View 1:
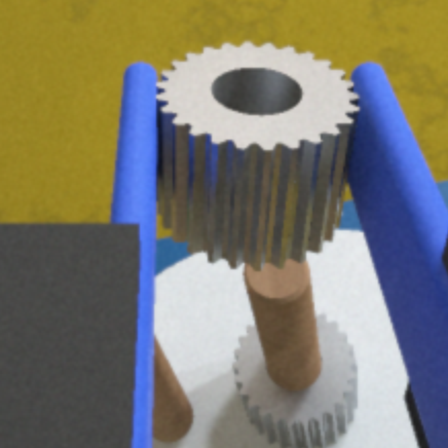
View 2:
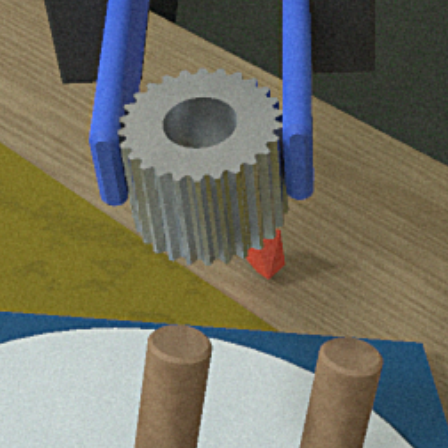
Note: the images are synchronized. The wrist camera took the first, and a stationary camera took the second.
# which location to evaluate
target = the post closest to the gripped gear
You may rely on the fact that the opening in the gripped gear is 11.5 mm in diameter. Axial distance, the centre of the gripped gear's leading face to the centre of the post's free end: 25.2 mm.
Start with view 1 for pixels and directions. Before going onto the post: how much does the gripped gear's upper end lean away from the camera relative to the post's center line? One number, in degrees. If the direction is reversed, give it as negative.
16.1
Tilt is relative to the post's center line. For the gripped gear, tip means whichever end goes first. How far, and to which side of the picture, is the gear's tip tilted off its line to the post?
12.5° to the left
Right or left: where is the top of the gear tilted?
right
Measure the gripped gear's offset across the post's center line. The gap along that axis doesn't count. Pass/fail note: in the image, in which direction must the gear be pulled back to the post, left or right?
Right
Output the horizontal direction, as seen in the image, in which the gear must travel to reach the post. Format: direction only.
right
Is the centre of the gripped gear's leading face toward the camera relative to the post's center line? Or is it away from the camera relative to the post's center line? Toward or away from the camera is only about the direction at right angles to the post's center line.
Toward
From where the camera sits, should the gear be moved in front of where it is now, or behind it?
behind
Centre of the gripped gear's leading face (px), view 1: [248, 205]
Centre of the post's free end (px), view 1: [275, 270]
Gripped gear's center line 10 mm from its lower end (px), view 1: [252, 146]
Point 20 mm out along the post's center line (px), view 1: [263, 206]
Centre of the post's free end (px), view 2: [180, 341]
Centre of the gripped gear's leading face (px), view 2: [210, 207]
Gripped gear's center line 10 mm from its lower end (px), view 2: [205, 163]
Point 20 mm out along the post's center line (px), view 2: [194, 241]
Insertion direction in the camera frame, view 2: [-0.13, 0.84, 0.53]
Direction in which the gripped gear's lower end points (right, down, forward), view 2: [0.08, 0.66, 0.75]
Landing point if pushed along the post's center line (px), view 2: [192, 333]
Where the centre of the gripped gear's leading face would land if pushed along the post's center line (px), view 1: [266, 287]
